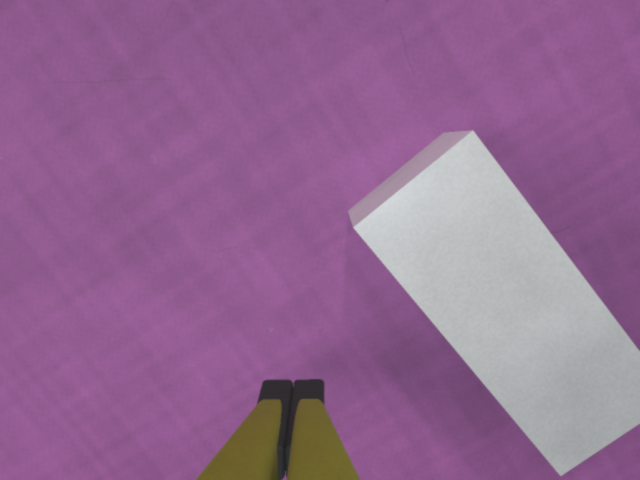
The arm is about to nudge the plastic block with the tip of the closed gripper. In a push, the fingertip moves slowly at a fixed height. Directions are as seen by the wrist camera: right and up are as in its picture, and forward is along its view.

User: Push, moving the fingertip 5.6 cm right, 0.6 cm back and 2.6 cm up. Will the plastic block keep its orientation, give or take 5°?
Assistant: Yes.
